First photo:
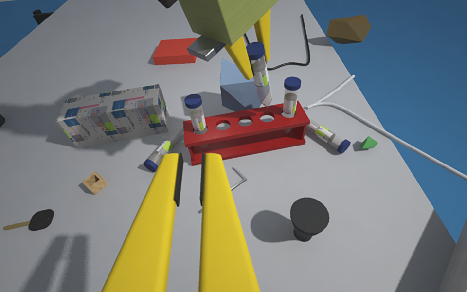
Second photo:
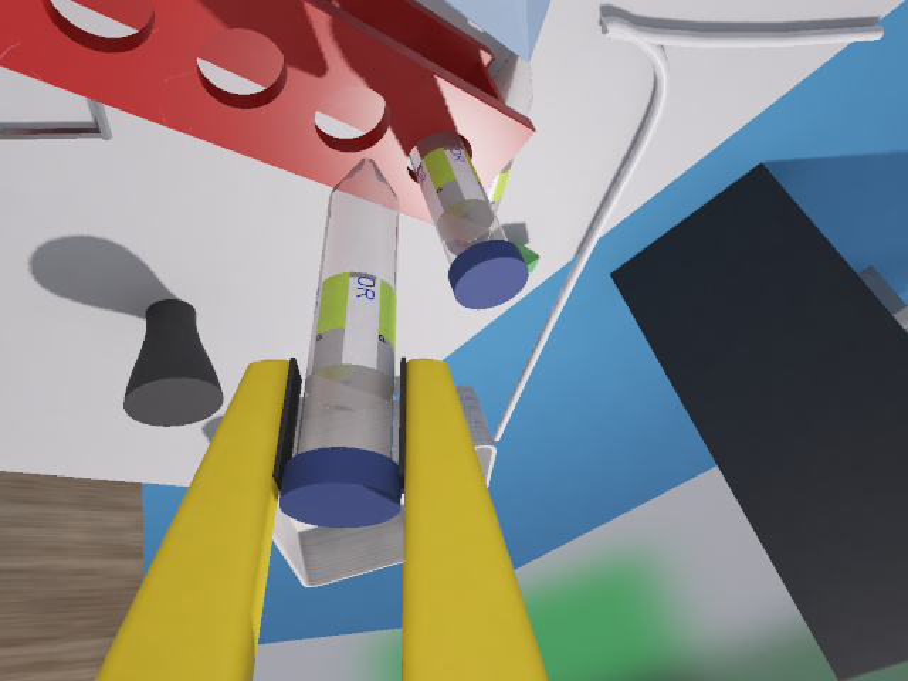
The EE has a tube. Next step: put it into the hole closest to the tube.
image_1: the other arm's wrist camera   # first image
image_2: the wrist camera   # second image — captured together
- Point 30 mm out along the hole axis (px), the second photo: (377, 197)
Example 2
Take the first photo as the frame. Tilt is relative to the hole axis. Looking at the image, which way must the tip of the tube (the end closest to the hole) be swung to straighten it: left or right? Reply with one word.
left
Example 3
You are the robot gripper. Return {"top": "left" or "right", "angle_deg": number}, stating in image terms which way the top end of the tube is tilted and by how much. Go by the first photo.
{"top": "left", "angle_deg": 10}
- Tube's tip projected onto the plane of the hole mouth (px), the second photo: (353, 121)
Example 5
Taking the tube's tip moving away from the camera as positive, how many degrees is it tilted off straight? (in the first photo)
11°
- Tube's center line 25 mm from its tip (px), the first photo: (264, 92)
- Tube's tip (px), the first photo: (267, 106)
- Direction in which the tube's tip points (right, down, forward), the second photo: [-0.03, -0.81, 0.59]
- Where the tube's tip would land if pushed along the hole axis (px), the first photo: (267, 116)
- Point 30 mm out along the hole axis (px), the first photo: (267, 98)
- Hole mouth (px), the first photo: (267, 116)
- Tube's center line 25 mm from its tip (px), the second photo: (361, 235)
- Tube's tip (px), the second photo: (367, 164)
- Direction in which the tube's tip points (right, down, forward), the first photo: [0.27, 0.50, 0.82]
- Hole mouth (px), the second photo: (352, 121)
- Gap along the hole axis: 18 mm
